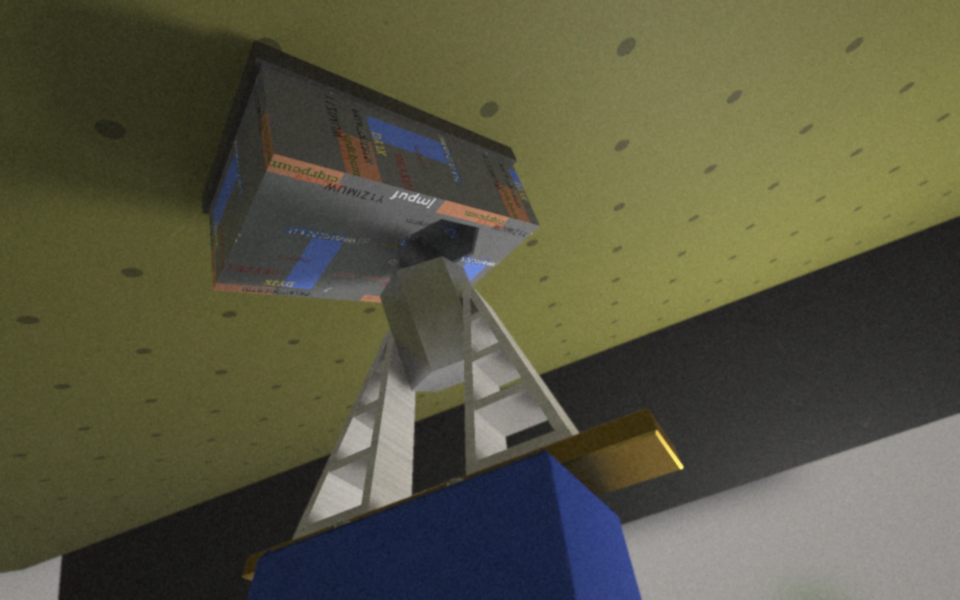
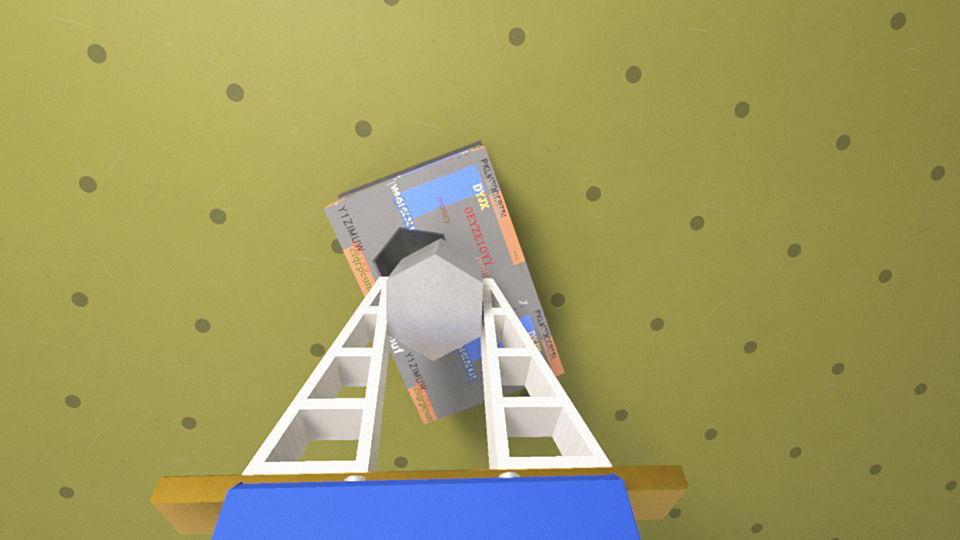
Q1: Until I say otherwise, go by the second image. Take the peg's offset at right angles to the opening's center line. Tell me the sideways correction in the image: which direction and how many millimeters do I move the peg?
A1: Left, 10 mm
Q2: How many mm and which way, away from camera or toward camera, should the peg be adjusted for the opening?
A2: 1 mm toward the camera.
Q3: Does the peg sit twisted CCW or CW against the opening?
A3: It sits twisted 22° CW.
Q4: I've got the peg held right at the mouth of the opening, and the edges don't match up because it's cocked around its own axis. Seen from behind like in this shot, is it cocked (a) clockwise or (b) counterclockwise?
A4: a
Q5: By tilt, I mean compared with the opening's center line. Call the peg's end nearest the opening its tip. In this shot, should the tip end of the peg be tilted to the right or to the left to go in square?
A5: It should be tilted to the left.
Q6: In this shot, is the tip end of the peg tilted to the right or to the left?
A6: It's tilted to the right.
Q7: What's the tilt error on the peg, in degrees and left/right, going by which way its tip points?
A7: 3° right
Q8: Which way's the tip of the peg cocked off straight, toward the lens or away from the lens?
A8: Away
